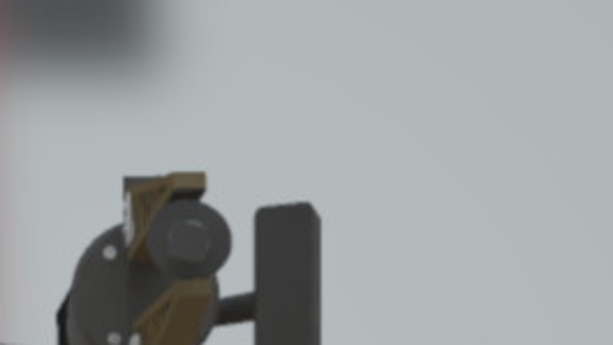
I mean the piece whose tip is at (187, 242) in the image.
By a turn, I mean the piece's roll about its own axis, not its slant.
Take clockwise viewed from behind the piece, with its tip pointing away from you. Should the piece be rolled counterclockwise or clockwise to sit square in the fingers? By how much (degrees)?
Clockwise, 19 degrees
